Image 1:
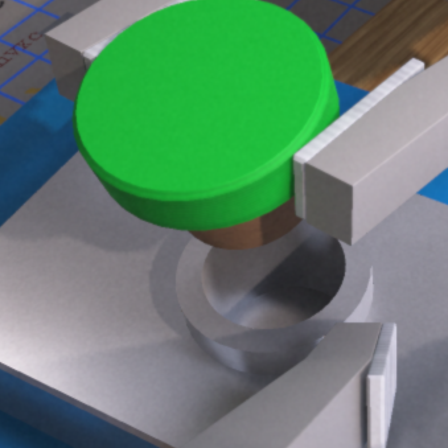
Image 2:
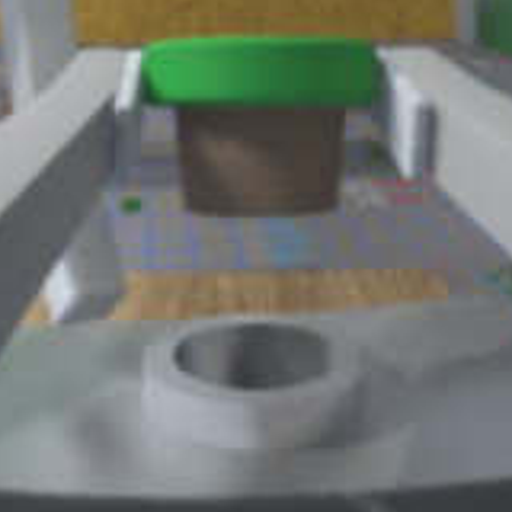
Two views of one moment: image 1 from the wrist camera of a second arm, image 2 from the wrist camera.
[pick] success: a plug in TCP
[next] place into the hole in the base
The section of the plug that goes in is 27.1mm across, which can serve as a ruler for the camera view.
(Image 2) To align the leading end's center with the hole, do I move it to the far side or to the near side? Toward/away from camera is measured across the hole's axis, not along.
near side
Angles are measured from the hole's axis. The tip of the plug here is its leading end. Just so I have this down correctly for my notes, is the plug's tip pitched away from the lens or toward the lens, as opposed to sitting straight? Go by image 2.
Toward
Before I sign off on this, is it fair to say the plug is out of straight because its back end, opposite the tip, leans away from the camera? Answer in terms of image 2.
Yes
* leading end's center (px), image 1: (247, 186)
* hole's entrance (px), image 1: (274, 268)
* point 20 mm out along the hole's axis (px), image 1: (259, 200)
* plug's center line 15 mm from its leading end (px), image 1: (222, 134)
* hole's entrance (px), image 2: (256, 354)
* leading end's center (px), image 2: (260, 209)
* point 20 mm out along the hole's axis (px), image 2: (258, 241)
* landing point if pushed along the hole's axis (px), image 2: (258, 350)
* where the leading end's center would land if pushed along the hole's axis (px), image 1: (267, 273)
